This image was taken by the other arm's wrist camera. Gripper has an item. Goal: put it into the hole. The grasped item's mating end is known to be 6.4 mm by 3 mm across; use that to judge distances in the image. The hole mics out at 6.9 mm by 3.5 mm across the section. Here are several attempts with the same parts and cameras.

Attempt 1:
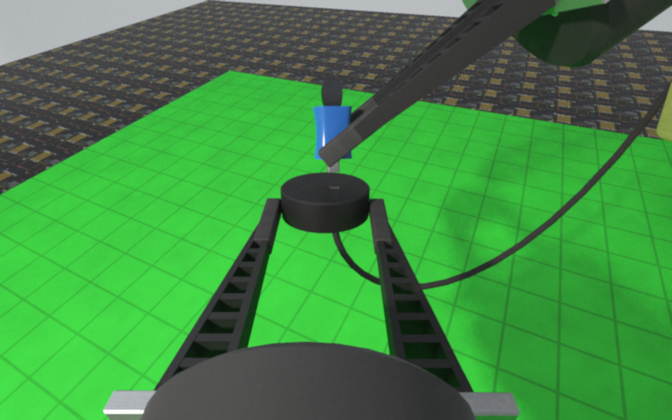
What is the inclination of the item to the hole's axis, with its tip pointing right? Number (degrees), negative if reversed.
1
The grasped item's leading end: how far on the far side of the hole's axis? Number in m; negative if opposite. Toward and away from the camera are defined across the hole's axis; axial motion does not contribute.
0.004
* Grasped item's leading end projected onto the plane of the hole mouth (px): x=333, y=184
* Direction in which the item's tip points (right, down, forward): [0.01, 0.97, 0.23]

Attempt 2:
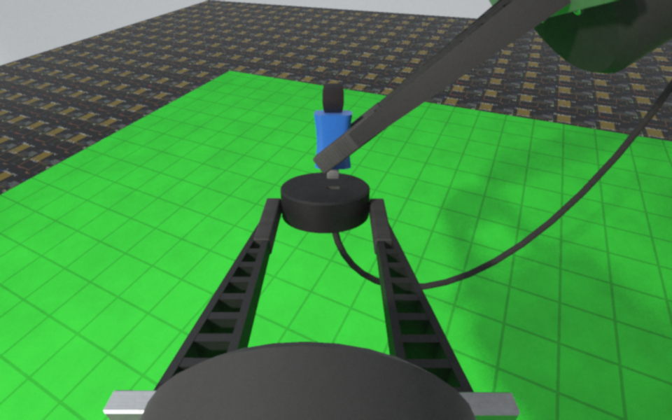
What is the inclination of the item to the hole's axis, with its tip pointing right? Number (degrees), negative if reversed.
0
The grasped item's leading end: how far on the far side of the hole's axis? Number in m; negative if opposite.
0.000
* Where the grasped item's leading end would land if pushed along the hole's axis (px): x=333, y=187
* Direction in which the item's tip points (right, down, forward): [-0.01, 0.91, 0.42]

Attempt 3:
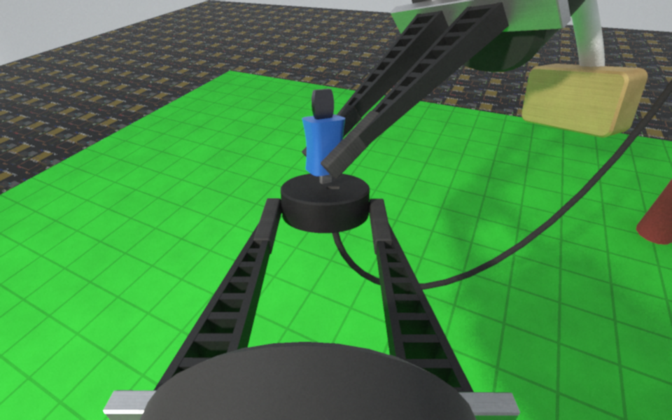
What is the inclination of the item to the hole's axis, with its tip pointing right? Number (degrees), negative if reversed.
2
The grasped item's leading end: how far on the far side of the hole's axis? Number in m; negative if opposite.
0.000
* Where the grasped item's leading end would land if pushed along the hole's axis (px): x=326, y=187
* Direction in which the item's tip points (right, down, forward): [0.02, 0.90, 0.44]

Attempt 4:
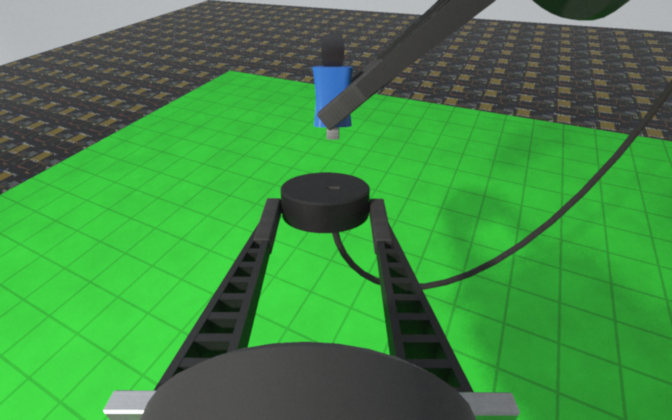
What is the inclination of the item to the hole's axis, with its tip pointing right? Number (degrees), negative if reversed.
0
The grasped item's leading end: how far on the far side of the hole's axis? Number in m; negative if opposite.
0.000
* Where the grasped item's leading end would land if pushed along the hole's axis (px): x=333, y=187
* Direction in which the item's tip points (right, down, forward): [0.00, 0.91, 0.42]

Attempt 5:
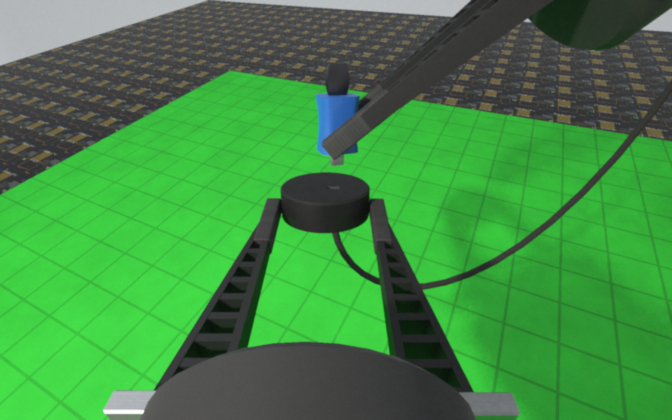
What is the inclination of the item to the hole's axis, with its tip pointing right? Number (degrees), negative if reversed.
0
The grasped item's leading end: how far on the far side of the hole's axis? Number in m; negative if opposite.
-0.005
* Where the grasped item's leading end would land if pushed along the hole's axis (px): x=337, y=191
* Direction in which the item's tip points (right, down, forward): [0.00, 0.91, 0.42]

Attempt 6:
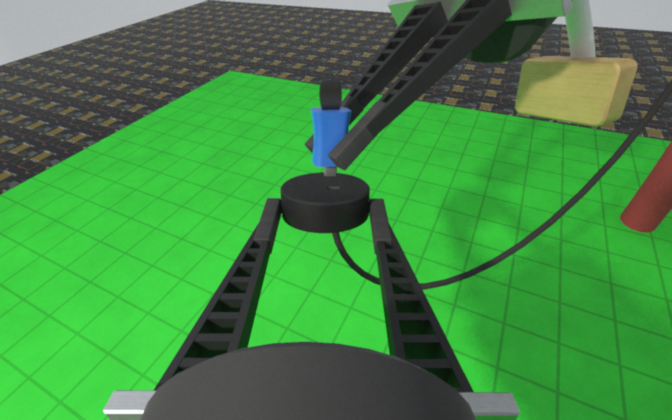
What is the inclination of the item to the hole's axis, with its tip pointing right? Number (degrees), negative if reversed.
0
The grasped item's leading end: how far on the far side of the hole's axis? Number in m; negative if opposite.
-0.001
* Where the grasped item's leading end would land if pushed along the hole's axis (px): x=330, y=188
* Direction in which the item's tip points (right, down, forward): [-0.01, 0.91, 0.42]

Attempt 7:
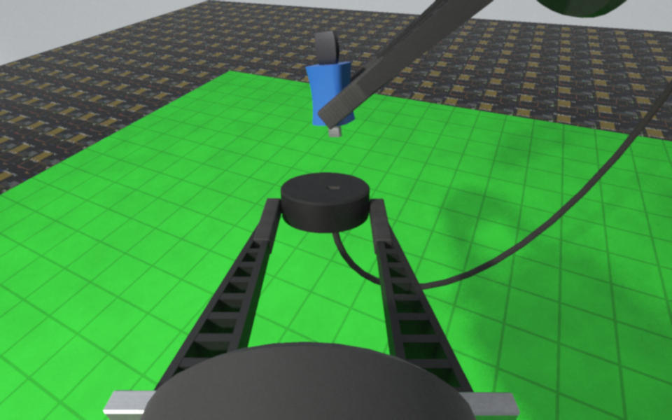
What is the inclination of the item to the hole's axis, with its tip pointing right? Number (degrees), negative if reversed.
5
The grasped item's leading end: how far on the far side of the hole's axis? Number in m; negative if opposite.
0.000
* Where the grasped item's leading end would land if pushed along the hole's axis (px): x=335, y=187
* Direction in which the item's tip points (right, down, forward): [0.09, 0.89, 0.44]

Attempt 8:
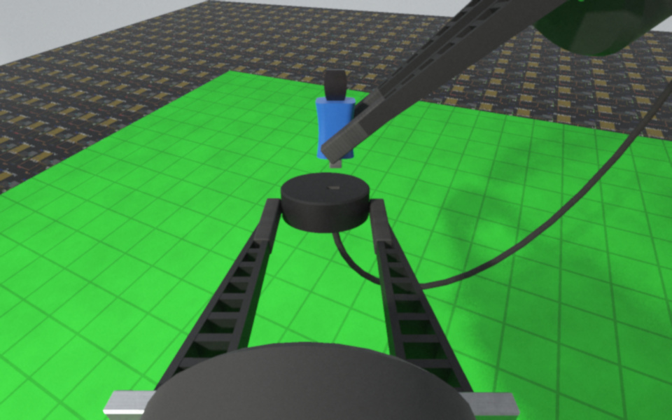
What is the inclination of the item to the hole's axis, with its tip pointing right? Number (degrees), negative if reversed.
0
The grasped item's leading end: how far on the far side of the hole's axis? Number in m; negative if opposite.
-0.002
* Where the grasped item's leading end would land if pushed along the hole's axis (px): x=335, y=188
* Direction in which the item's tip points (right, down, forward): [0.00, 0.88, 0.47]
